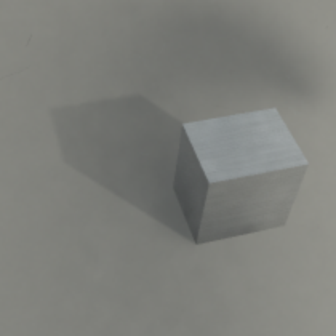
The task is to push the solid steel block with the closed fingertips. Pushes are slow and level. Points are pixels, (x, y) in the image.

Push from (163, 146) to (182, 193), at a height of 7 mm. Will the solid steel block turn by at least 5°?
Yes.

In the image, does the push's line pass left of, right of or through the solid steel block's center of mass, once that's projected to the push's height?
Left of it

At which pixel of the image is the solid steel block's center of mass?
(235, 176)

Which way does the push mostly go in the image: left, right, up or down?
down
